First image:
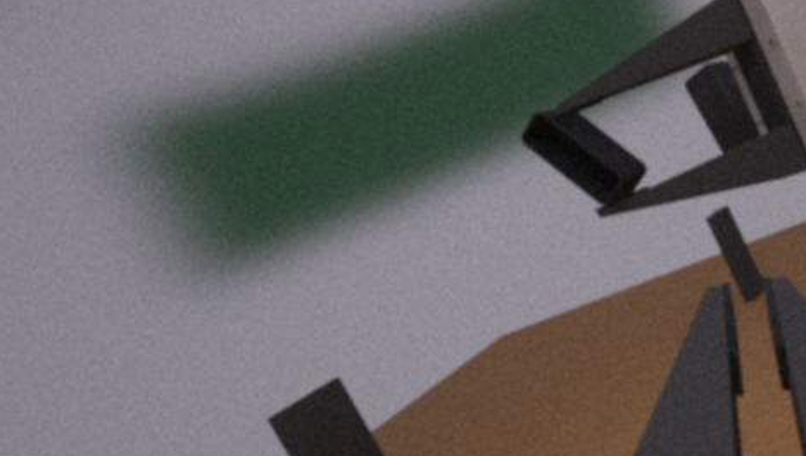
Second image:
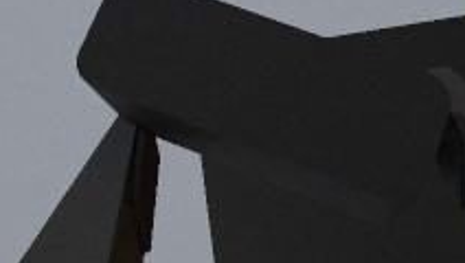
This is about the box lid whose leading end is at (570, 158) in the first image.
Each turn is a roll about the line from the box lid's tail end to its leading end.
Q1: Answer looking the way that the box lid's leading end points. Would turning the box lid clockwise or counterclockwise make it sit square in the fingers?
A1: counterclockwise
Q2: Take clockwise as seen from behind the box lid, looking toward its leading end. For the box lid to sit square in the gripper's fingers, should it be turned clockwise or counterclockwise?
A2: counterclockwise
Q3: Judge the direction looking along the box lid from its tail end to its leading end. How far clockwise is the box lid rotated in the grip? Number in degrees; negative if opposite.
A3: 29
